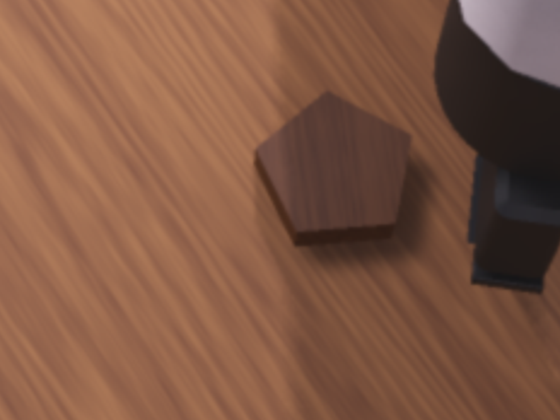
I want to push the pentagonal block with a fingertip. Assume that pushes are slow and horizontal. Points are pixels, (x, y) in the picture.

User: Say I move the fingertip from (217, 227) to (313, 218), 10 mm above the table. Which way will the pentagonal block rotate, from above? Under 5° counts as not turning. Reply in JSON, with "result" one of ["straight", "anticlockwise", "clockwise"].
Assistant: {"result": "anticlockwise"}
